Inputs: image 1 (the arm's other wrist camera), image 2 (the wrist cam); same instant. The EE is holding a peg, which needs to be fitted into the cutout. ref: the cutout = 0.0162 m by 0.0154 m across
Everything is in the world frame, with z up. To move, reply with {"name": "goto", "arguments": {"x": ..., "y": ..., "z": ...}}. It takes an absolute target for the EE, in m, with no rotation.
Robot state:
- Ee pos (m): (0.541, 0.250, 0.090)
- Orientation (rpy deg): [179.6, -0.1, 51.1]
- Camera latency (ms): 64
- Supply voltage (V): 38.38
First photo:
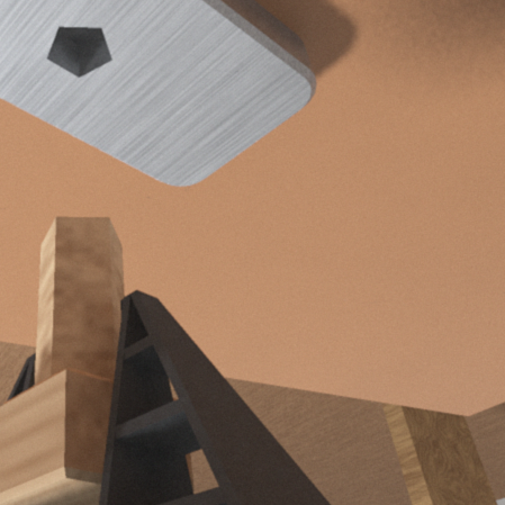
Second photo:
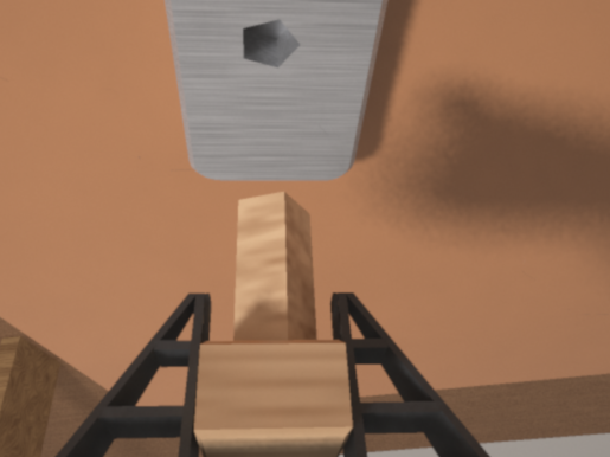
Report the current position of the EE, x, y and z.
(0.541, 0.250, 0.090)

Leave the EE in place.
{"name": "goto", "arguments": {"x": 0.541, "y": 0.250, "z": 0.090}}

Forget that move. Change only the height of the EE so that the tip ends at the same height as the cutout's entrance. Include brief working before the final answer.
Now at (0.541, 0.250, 0.090)
Move by (0.000, 0.000, -0.055)
x: 0.541 + 0.000 = 0.541
y: 0.250 + 0.000 = 0.250
z: 0.090 - 0.055 = 0.035
Answer: {"name": "goto", "arguments": {"x": 0.541, "y": 0.250, "z": 0.035}}
